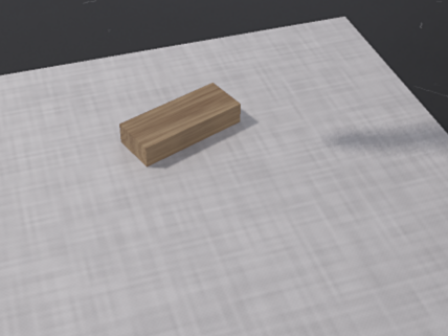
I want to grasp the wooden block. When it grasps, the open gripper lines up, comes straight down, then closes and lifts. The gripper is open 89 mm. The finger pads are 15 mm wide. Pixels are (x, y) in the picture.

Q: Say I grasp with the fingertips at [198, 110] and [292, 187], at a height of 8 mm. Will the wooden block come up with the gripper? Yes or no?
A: No
